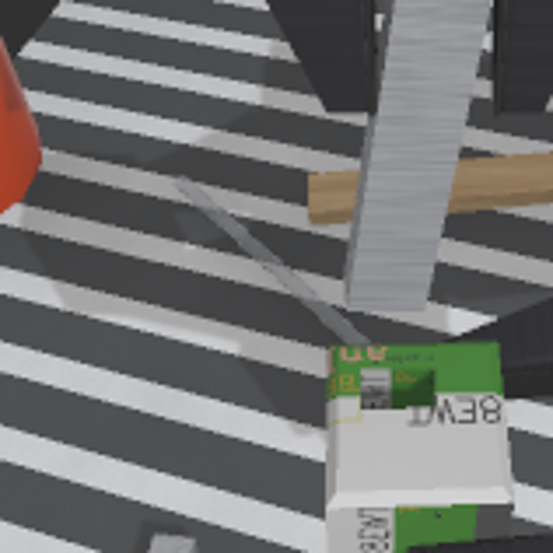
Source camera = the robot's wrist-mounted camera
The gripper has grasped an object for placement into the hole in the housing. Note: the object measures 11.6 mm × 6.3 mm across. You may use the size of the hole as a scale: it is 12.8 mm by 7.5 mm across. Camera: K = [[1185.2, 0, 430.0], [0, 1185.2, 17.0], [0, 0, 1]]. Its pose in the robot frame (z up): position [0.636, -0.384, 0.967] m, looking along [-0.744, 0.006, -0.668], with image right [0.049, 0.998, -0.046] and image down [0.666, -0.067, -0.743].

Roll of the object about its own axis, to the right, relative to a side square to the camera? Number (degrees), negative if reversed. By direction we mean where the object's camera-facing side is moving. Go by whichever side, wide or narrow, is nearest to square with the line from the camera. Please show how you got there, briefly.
Across its tip, its midline runs from (349, 298) to (416, 297)
Square to the camera, that would run from (350, 291) to (416, 303)
So it's rolled about 13° to the right
So: +13
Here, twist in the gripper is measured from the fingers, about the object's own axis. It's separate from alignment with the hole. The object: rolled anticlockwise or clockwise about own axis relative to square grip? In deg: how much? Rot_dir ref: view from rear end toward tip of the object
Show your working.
Across its tip, its midline runs from (349, 298) to (416, 297)
Square in the fingers, that would run from (349, 294) to (416, 301)
So it's rolled about 7° anticlockwise
So: 7 degrees anticlockwise
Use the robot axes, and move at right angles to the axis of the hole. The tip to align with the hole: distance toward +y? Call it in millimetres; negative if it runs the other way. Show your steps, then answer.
Move to the right ≈ 2.8 mm, along [0.05, 1.00, -0.08]
Move away from the viewer ≈ 5.6 mm, along [-1.00, 0.05, -0.01]
y: 2.8 × 1.0 + 5.6 × 0.05 = 3.1 mm
So: +3.1
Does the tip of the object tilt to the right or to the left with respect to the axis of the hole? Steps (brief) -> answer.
Tip at (383, 297)
50 mm back along its center line: (431, 34)
If it were straight, that would be at (387, 51)
The difference has a component of 44.2 px to the right
At about 8.21 px/mm, that's 44.2 / 8.21 = 5.4 mm
Its rear end leans asin(5.4 / 50) = 6° that way, so its tip points to the left
So: left
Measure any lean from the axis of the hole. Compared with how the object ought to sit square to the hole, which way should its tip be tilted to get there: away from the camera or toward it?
Away from the camera
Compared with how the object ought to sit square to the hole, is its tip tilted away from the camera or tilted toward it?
Toward it
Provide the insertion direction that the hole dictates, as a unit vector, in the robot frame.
[0.01, -0.08, -1.00]
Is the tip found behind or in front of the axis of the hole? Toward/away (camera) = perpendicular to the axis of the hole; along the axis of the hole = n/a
in front
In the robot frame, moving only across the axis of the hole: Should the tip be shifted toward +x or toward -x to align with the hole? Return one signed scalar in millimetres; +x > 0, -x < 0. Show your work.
Move to the right ≈ 2.8 mm, along [0.05, 1.00, -0.08]
Move away from the viewer ≈ 5.6 mm, along [-1.00, 0.05, -0.01]
x: 2.8 × 0.05 + 5.6 × -1.0 = -5.5 mm
So: -5.5
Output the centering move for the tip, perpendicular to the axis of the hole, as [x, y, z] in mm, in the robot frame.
[-5.5, 3.1, -0.3]
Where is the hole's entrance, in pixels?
(398, 388)
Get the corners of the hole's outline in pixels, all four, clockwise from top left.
(361, 370), (434, 368), (437, 407), (361, 409)
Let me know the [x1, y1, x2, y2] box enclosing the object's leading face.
[348, 285, 417, 310]
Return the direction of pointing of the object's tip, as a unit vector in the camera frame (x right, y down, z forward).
[-0.14, 0.79, 0.60]
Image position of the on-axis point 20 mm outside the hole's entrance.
(400, 320)
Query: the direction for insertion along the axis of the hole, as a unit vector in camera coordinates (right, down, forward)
[-0.04, 0.75, 0.66]
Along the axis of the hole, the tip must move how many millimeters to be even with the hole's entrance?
34.0 mm
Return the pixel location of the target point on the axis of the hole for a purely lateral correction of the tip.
(402, 267)
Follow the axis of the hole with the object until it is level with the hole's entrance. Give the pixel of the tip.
(381, 418)
